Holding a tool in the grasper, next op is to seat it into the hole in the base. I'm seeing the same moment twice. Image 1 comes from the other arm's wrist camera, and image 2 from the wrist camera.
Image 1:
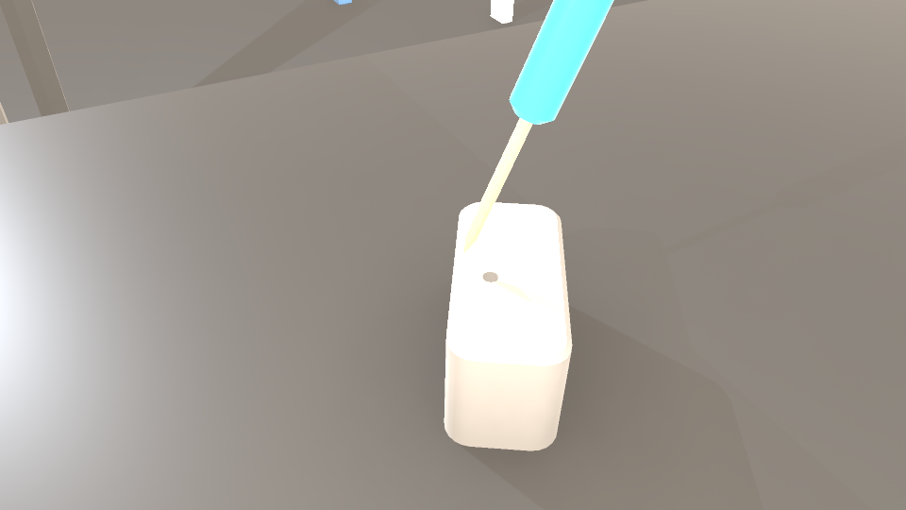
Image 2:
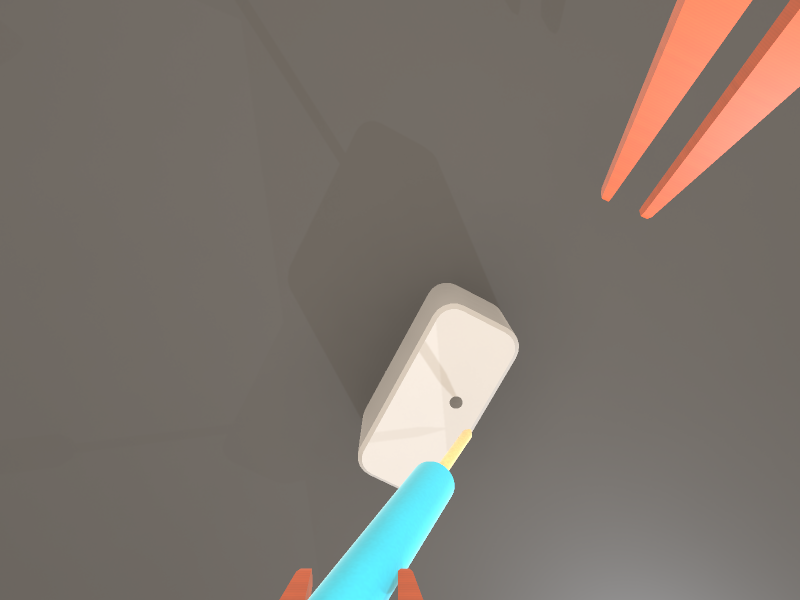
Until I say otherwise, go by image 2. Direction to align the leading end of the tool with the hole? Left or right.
Left

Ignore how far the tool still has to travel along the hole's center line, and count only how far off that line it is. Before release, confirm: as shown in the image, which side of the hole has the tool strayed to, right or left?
Right

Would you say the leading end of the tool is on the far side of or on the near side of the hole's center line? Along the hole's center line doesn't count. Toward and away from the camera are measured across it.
Far side

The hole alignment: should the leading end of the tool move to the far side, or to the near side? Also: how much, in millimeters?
Near side, 7.7 mm

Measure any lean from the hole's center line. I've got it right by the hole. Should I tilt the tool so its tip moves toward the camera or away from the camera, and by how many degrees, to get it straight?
Tip toward the camera, 10°

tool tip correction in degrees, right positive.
-17
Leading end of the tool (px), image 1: (464, 251)
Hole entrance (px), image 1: (490, 276)
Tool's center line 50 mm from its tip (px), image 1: (550, 69)
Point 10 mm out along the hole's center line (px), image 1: (492, 244)
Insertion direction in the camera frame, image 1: [-0.02, 0.79, 0.62]
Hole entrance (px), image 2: (456, 402)
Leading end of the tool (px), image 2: (470, 429)
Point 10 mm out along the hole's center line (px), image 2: (458, 415)
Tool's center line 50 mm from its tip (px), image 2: (421, 499)
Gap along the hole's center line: 4.2 mm
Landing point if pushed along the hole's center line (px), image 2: (469, 423)
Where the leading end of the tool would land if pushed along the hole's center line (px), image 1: (463, 264)
